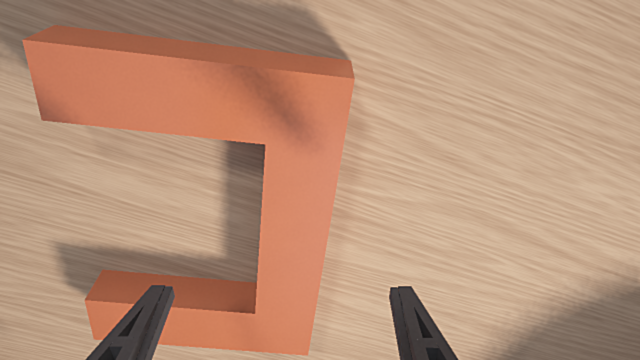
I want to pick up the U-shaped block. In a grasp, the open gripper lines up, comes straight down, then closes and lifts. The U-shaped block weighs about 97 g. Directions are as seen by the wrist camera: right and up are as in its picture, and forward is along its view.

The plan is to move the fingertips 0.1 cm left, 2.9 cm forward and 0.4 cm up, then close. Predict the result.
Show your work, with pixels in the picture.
Open fingertips: (198, 257) and (372, 258)
Their height above the table: 2.3 cm
Way in: clear.
Between the pads: nothing. They close 0.5 cm short of it.
Answer: The fingers miss it, and close on air.

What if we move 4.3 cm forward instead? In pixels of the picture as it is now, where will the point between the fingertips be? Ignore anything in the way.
(291, 261)
